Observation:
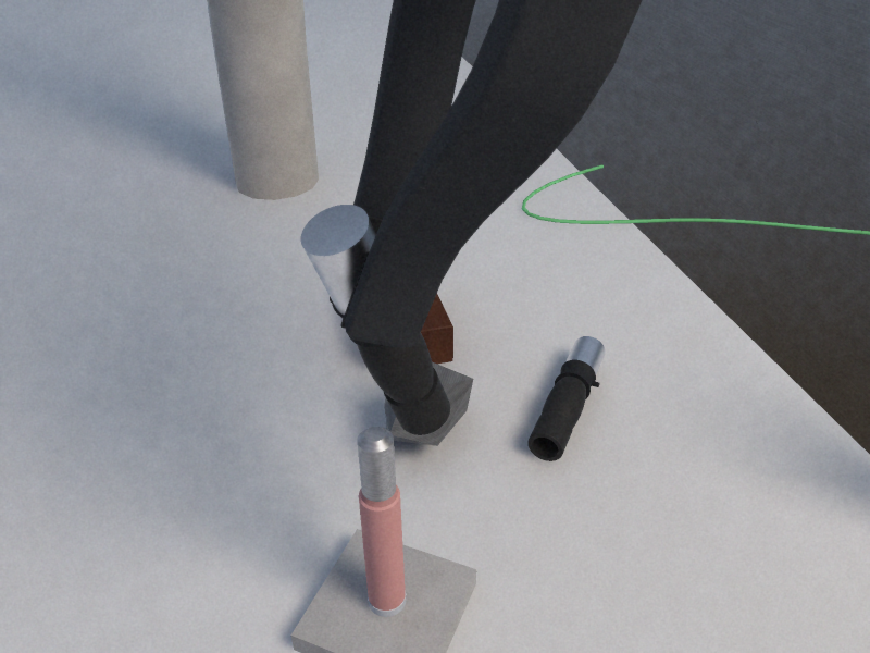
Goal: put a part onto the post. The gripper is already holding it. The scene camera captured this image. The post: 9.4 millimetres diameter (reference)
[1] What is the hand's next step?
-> Swing the part's top 15 degrees to the right and 13 degrees further from the camera, pivoting on its lower end. Move the part 13.0 mm to the left and 1.9 mm nearer to the camera. Then slide it straight on.

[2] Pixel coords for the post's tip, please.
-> [374, 433]

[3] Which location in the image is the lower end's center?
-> [424, 412]

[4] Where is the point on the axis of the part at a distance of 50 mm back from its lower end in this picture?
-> [361, 283]

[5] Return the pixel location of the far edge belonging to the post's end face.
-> [374, 426]

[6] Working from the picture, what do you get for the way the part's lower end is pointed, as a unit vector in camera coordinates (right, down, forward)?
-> [0.26, 0.62, 0.74]

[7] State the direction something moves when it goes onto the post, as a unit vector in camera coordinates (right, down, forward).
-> [0.02, 0.81, 0.58]

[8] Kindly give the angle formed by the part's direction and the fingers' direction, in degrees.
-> 39 degrees

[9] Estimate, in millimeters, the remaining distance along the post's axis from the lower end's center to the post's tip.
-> 4.8 mm

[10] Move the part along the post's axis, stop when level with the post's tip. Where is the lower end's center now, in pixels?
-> [424, 426]

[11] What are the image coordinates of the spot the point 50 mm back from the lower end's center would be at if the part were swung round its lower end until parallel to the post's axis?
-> [420, 241]
